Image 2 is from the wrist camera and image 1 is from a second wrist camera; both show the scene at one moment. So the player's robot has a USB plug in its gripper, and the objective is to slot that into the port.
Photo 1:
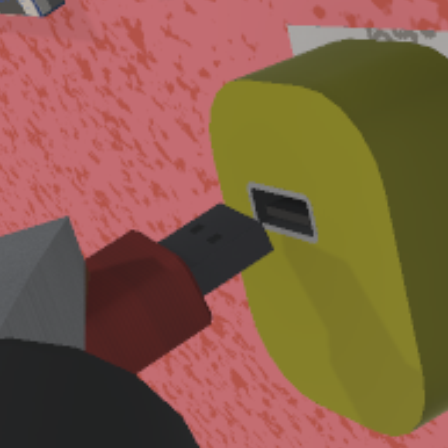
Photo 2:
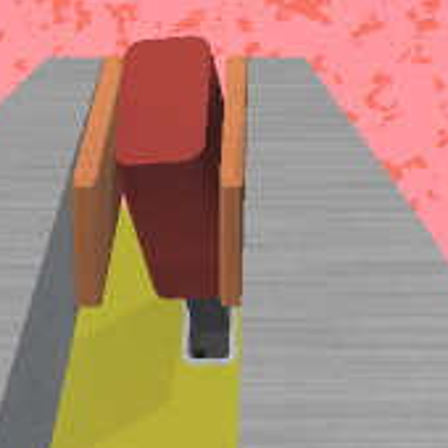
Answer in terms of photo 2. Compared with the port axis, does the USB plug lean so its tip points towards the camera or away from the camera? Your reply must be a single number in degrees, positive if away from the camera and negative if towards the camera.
-6.8
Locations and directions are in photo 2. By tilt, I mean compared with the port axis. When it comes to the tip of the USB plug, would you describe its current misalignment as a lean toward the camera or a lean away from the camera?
Toward
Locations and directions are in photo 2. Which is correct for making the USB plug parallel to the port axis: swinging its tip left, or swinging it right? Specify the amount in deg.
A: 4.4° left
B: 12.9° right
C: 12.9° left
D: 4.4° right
C
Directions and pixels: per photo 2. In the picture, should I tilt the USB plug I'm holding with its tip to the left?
Yes
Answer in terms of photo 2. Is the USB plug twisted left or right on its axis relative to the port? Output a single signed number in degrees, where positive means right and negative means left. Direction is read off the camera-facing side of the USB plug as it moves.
-0.4
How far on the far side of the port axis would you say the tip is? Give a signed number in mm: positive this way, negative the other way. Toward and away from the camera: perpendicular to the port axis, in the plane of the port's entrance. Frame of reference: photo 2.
+0.1
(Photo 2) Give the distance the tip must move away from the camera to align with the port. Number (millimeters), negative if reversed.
-0.1
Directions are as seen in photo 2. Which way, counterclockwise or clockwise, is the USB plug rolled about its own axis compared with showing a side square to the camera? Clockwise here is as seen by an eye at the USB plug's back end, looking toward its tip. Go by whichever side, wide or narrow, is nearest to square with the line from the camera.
clockwise
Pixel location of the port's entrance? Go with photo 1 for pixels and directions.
[281, 211]
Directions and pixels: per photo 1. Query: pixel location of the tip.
[247, 225]
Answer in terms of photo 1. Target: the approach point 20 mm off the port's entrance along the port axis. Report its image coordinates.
[158, 267]
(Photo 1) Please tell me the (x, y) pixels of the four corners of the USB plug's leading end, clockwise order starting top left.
[220, 201], [262, 221], [275, 250], [233, 228]
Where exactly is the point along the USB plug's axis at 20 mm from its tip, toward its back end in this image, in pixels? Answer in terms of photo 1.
[122, 306]
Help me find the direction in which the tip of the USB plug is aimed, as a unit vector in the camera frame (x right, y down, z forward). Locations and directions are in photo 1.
[0.83, -0.50, 0.26]
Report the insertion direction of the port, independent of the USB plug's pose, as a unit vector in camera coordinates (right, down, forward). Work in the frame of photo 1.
[0.84, -0.32, 0.44]
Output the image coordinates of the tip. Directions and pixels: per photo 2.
[214, 290]
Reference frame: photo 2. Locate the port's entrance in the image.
[209, 310]
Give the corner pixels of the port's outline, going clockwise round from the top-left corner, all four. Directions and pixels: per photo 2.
[191, 264], [230, 265], [229, 359], [188, 357]
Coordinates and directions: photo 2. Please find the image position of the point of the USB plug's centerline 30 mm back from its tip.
[174, 138]
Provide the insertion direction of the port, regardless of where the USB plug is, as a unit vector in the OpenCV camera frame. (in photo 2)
[-0.08, 0.68, 0.73]
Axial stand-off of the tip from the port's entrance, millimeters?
5.7 mm
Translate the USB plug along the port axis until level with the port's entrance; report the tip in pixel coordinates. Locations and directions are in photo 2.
[211, 310]
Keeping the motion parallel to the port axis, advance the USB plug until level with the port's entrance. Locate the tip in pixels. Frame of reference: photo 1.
[280, 209]
